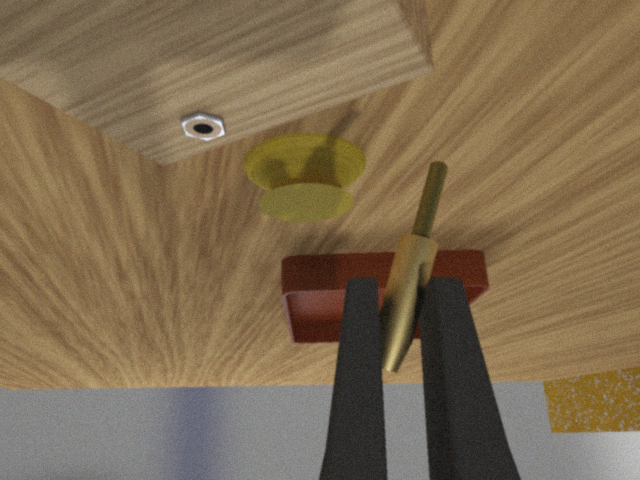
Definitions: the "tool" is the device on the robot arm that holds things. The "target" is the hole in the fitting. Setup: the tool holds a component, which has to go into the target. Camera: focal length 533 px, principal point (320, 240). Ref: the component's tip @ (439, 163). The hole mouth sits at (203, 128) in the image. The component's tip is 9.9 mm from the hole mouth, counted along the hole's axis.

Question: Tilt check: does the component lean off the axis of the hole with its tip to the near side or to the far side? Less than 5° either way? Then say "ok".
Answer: Near side
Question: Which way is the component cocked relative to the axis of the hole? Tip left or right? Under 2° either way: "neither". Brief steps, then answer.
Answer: Tip at (439, 163)
30 mm back along its center line: (404, 294)
If it were straight, that would be at (457, 296)
The difference has a component of 47.7 px left
At about 4.87 px/mm, that's 47.7 / 4.87 = 9.8 mm
Its back end leans asin(9.8 / 30) = 19° that way, so its tip points right
Final answer: Right
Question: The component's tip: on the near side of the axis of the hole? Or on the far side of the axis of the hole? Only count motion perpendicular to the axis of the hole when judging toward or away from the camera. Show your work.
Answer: Tip at (439, 163), hole at (203, 128)
Gap along the axis ≈ 9.9 mm
Pushed straight in, it lands at (434, 124)
Its miss has a component of 7.0 px to the far side
Scale that way ≈ 2.41 px/mm
Offset = 7.0 / 2.41 = 2.9 mm
Final answer: Far side
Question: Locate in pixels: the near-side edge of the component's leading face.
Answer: (440, 161)
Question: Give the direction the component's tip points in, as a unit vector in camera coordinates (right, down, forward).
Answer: [0.29, -0.94, 0.18]
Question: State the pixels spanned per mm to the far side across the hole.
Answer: 2.6
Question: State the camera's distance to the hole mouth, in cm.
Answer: 12.4 cm
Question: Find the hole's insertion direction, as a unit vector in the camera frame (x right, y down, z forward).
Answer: [-0.04, -0.94, 0.34]
